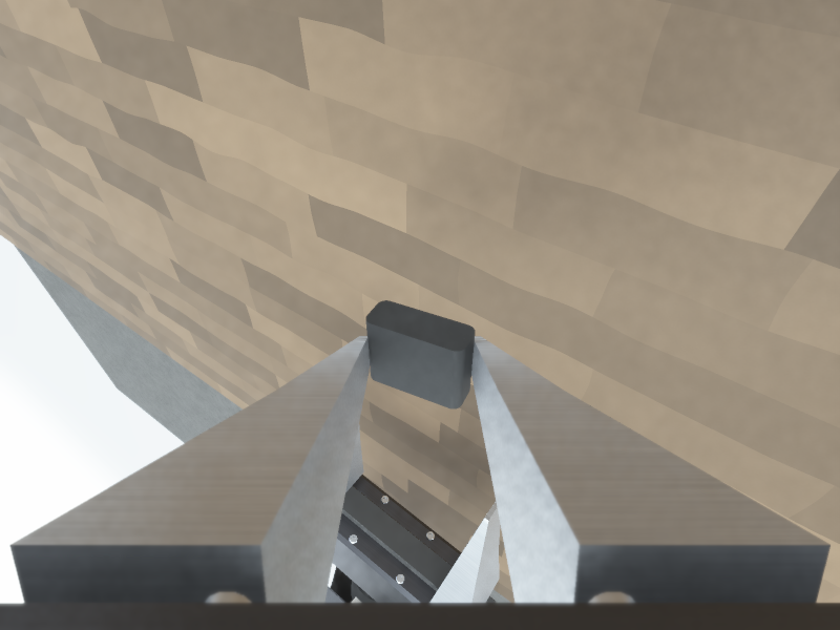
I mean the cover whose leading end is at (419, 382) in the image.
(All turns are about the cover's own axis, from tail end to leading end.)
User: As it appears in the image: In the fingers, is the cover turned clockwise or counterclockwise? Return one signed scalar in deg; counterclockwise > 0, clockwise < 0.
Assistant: -26
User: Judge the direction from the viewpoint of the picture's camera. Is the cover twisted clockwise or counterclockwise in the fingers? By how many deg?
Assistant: 26° clockwise
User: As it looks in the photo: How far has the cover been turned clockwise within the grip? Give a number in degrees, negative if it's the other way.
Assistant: 26
